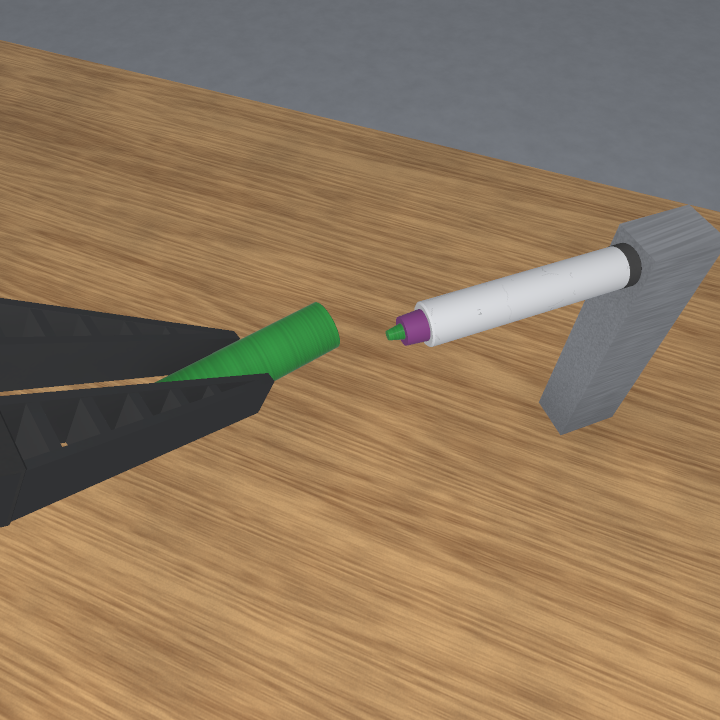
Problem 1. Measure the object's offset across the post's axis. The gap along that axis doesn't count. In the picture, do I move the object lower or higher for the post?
Move it lower in the picture.

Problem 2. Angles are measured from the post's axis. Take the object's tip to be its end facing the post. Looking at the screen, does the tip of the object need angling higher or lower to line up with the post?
Lower

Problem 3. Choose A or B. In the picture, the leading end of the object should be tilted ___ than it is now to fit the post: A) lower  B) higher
A

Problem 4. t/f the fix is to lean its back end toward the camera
false

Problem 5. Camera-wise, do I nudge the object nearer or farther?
farther

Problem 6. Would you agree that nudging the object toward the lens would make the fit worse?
Yes
